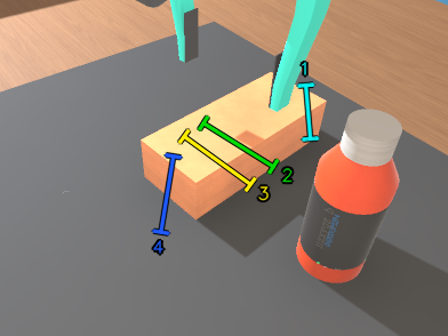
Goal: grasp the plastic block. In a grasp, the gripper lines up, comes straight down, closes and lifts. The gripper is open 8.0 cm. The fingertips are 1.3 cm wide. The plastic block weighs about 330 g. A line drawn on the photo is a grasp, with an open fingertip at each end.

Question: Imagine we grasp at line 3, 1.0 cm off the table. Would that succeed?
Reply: Yes
